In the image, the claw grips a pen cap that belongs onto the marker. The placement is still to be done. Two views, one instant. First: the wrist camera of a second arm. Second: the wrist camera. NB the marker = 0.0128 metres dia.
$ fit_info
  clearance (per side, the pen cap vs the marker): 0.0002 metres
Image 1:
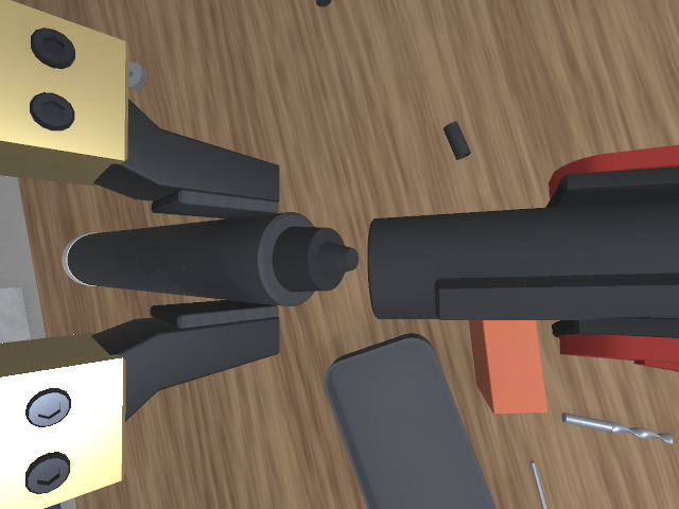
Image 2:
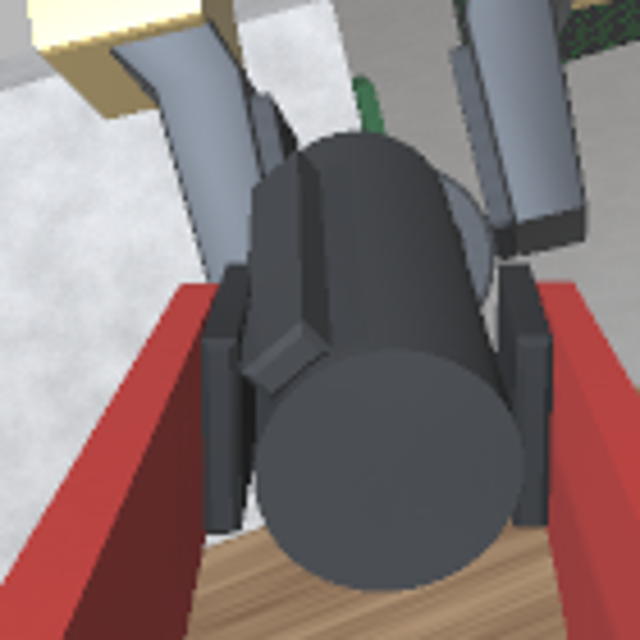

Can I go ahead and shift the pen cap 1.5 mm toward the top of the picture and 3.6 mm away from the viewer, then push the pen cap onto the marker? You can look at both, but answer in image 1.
No. Swing the pen cap's back end 2 degrees toward the bottom of the picture and 23 degrees toward the viewer, pivoting on its leading end. Then make that move, and slide it straight on.
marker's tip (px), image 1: [352, 259]
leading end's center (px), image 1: [375, 268]
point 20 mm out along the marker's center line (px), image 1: [470, 258]
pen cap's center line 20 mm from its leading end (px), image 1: [516, 264]
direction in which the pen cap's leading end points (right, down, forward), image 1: [-0.97, 0.04, 0.24]
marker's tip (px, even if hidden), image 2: [389, 257]
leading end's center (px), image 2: [357, 218]
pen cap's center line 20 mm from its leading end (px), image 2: [369, 314]
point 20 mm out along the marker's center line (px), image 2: [372, 256]
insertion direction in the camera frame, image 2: [-0.01, 0.08, 1.00]
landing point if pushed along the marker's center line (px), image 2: [363, 220]
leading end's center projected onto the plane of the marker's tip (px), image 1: [340, 267]

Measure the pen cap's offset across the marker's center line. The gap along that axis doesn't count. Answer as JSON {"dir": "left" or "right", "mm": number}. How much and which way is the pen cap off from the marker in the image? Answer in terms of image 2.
{"dir": "left", "mm": 2.3}

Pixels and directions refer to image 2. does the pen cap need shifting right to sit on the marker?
yes
